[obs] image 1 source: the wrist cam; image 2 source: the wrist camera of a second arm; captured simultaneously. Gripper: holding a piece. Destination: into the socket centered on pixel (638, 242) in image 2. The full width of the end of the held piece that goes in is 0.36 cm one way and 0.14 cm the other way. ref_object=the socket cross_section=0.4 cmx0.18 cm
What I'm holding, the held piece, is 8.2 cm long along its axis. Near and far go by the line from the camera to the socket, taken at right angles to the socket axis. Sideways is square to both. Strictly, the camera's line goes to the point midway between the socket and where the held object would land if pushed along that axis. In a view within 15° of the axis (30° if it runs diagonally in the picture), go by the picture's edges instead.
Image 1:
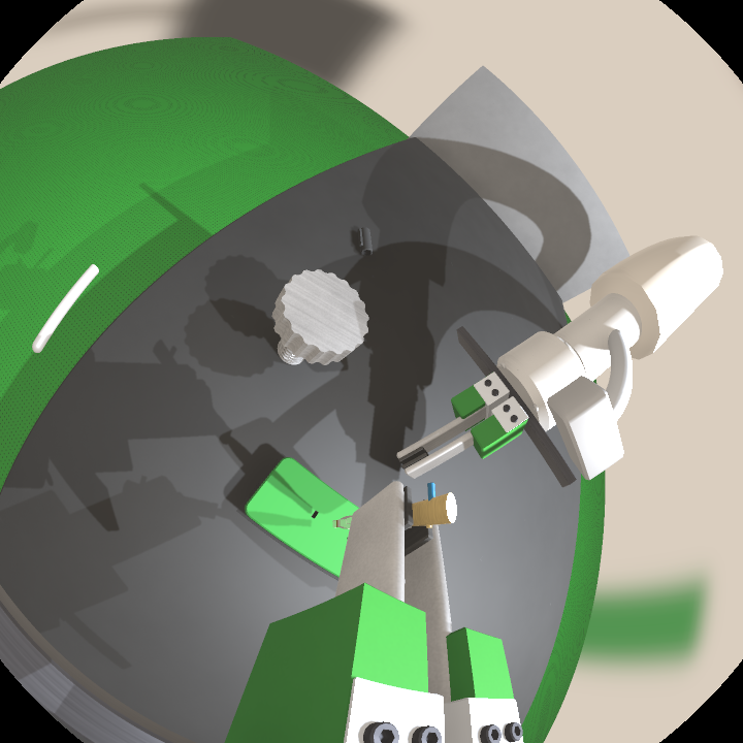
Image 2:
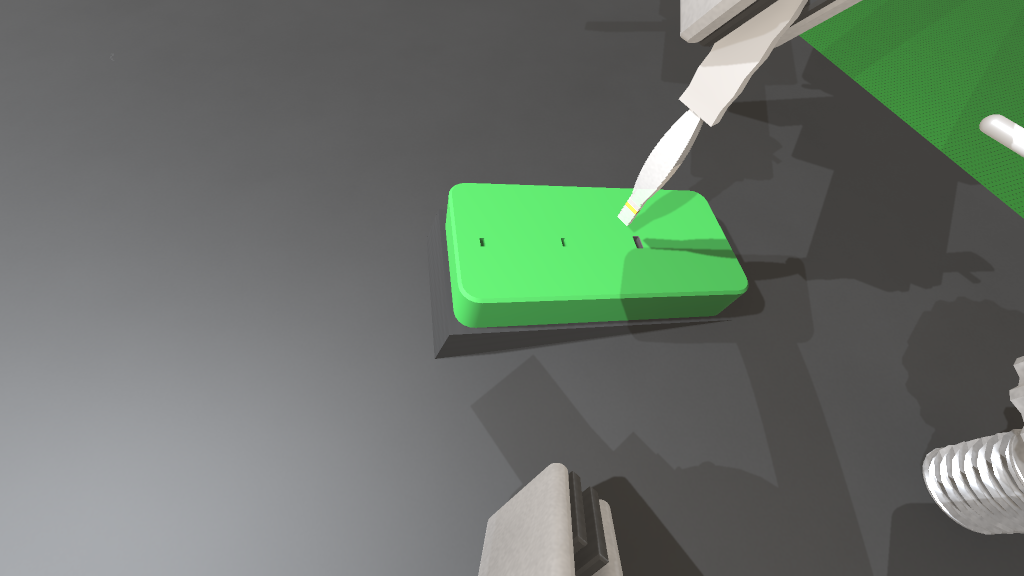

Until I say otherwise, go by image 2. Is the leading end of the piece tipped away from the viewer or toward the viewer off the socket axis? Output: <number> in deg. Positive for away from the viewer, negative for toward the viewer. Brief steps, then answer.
Leading end at (623, 220)
50 mm back along its center line: (759, 21)
If it were straight, that would be at (753, 11)
The difference has a component of 5.4 px toward the viewer
At about 2.39 px/mm, that's 5.4 / 2.39 = 2.3 mm
Its tail end leans asin(2.3 / 50) = 3° that way, so its leading end points away from the viewer
Final answer: 3

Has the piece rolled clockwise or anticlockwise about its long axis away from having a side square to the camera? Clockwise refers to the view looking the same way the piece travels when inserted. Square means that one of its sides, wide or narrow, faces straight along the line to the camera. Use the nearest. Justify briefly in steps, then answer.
Across its leading end, its midline runs from (619, 215) to (628, 225)
Square to the camera, that would run from (617, 216) to (629, 224)
So it's rolled about 18° clockwise
Final answer: Clockwise

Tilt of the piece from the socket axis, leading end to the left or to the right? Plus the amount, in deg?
Left, 2°

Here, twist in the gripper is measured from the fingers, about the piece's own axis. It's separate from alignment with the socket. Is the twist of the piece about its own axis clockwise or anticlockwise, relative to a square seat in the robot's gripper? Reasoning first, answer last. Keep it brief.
Across its leading end, its midline runs from (619, 215) to (628, 225)
Square in the fingers, that would run from (622, 214) to (625, 225)
So it's rolled about 31° anticlockwise
Final answer: Anticlockwise

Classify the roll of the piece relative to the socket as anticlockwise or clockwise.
Anticlockwise

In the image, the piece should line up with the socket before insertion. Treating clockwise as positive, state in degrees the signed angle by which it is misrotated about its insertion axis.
-31°

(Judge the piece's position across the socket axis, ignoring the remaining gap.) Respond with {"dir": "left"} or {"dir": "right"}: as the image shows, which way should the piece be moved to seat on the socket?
{"dir": "right"}

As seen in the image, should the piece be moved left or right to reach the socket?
Right

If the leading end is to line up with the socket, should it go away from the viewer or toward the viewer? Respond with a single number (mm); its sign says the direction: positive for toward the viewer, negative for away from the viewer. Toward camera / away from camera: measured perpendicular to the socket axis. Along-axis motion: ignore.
-5.8
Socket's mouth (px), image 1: (314, 514)
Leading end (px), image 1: (334, 524)
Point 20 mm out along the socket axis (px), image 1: (326, 514)
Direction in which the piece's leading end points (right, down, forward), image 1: [-0.47, 0.48, 0.74]
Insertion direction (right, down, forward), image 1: [-0.44, 0.45, 0.78]
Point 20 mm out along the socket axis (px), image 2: (674, 190)
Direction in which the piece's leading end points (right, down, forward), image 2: [-0.20, 0.48, 0.85]
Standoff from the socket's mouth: 9.1 mm
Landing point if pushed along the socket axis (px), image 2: (610, 242)
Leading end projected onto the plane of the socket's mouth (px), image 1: (328, 523)

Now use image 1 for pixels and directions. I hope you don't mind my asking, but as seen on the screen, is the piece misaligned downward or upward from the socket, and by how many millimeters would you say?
Downward, 4.7 mm

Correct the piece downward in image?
No
